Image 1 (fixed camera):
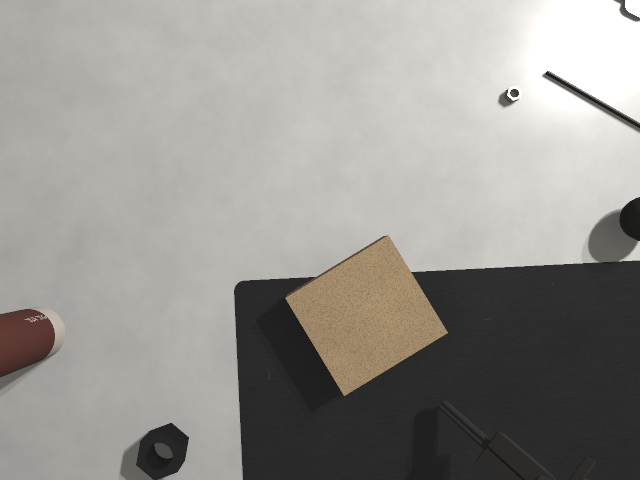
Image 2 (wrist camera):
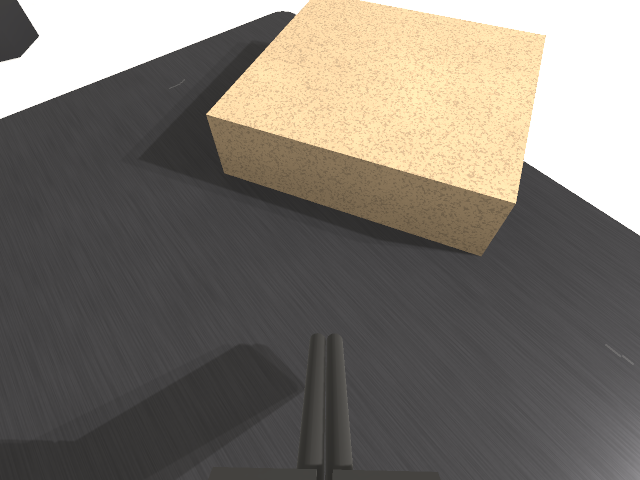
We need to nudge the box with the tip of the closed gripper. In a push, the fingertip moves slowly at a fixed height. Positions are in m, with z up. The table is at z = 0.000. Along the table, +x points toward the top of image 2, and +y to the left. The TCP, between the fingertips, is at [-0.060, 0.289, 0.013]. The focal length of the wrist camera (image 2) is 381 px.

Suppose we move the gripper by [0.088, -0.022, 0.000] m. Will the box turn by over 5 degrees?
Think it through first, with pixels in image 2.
The push goes from [325, 360] to [378, 141].
In image 2, it goes mostly up.
The center of mass is at [386, 103]. Projected to the push's height, it's at [385, 108].
The push's line passes through the center of mass.
Pushing up, through the center of mass, slides it with almost no turn.
Answer: No.
